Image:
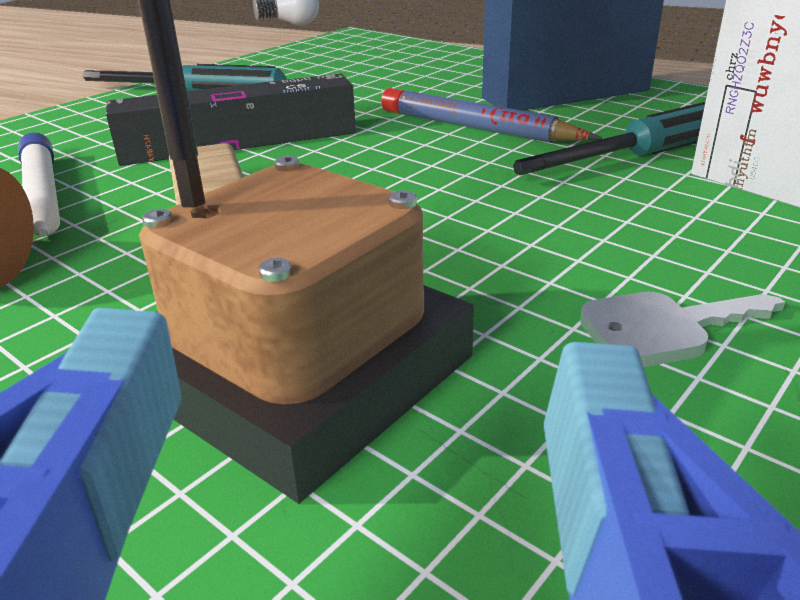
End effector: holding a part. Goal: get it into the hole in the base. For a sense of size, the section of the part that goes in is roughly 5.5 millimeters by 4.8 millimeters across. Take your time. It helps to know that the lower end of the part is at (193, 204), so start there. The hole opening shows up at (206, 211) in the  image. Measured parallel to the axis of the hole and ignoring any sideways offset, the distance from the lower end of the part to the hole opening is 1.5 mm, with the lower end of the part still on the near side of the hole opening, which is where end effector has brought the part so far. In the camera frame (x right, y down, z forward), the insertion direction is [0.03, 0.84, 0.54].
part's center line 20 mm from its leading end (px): (174, 105)
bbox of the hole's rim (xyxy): [192, 206, 219, 217]
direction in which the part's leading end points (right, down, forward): [0.05, 0.89, 0.45]

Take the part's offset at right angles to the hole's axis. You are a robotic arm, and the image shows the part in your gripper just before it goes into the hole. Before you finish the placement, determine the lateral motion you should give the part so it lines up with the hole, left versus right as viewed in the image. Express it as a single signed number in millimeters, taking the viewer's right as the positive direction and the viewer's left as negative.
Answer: +2 mm

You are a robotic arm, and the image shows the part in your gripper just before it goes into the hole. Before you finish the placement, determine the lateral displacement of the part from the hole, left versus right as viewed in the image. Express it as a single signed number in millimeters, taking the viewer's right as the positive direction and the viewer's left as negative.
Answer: -2 mm

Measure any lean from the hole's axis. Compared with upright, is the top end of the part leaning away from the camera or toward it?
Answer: away

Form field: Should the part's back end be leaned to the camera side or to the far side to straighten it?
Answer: The back end should be leaned 6° to the camera side.

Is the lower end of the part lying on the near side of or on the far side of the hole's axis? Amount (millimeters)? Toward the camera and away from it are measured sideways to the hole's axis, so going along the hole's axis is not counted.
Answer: 1 mm to the far side

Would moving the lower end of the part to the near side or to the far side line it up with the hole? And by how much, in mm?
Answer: 1 mm to the near side
